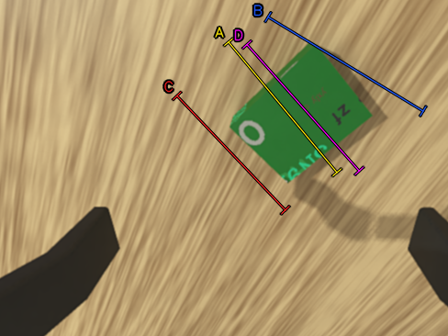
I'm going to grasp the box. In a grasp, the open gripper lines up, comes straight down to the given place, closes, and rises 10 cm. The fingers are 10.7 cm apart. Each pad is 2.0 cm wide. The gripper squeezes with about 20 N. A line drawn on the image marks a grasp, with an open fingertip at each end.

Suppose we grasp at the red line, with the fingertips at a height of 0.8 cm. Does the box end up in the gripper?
No
